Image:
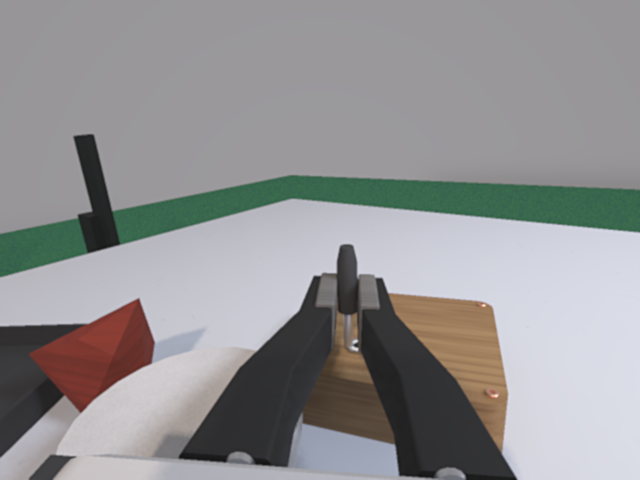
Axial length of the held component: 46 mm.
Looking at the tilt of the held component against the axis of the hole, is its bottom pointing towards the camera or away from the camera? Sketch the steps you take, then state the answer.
Bottom at (348, 346)
30 mm back along its center line: (347, 283)
If it were straight, that would be at (345, 283)
The difference has a component of 0.9 px towards the camera
At about 1.0 px/mm, that's 0.9 / 1.0 = 0.9 mm
Its upper end leans asin(0.9 / 30) = 2° that way, so its bottom points away from the camera
So: Away
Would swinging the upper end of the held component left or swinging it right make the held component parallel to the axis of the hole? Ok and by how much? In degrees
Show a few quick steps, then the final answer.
Bottom at (348, 346)
30 mm back along its center line: (347, 283)
If it were straight, that would be at (345, 283)
The difference has a component of 2.0 px right
At about 2.44 px/mm, that's 2.0 / 2.44 = 0.8 mm
Its upper end leans asin(0.8 / 30) = 2° that way, so its bottom points left
So: Left, 2 degrees
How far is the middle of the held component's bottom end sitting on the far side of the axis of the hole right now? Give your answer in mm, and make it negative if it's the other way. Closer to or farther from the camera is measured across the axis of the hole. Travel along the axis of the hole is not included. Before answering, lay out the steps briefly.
Bottom at (348, 346), hole at (358, 345)
Gap along the axis ≈ 1.9 mm
Pushed straight in, it lands at (348, 349)
Its miss has a component of 4.6 px towards the camera
Scale that way ≈ 1.31 px/mm
Offset = 4.6 / 1.31 = 3.5 mm
So: -3.5
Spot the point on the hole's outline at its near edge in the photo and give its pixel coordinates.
(358, 348)
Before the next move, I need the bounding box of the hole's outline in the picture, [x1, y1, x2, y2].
[353, 342, 363, 348]
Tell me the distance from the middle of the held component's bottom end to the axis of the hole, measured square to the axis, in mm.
5.6 mm
